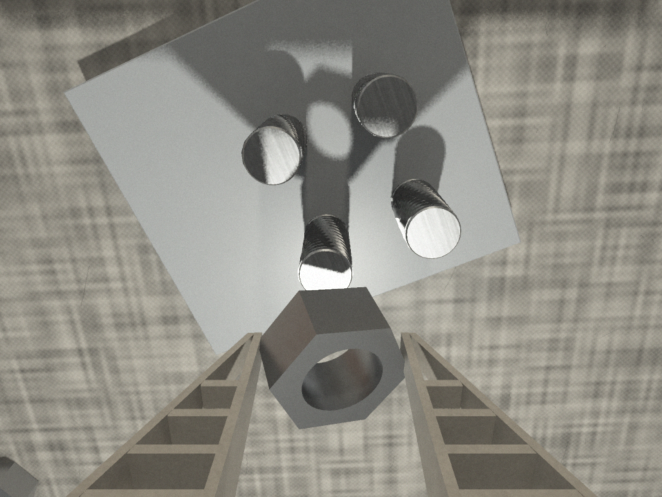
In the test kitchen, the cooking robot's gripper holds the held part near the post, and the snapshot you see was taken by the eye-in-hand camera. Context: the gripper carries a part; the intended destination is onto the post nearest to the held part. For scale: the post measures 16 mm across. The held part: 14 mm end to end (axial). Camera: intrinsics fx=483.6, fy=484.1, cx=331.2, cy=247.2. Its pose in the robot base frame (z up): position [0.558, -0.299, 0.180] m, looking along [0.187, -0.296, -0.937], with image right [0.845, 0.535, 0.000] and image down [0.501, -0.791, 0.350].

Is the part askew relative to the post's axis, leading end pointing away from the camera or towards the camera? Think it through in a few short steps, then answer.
Leading end at [323, 334]
10 mm back along its center line: [337, 367]
If it were straight, that would be at [323, 360]
The difference has a component of 8.5 px away from the camera
At about 4.22 px/mm, that's 8.5 / 4.22 = 2.0 mm
Its back end leans asin(2.0 / 10) = 12° that way, so its leading end points towards the camera
Answer: towards
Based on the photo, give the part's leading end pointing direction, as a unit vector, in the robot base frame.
[-0.36, 0.02, -0.93]
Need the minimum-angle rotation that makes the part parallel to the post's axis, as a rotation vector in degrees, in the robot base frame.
[-1, -21, 0]
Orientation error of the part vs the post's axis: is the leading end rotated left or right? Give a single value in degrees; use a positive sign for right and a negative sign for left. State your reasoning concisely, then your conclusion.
Leading end at [323, 334]
10 mm back along its center line: [337, 367]
If it were straight, that would be at [323, 360]
The difference has a component of 14.8 px right
At about 4.94 px/mm, that's 14.8 / 4.94 = 3.0 mm
Its back end leans asin(3.0 / 10) = 17° that way, so its leading end points left
Answer: -17
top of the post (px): [325, 274]
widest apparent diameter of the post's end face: 51 px
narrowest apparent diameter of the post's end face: 46 px
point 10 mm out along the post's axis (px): [325, 290]
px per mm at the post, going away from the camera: 3.2
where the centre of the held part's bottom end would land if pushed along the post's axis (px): [325, 274]
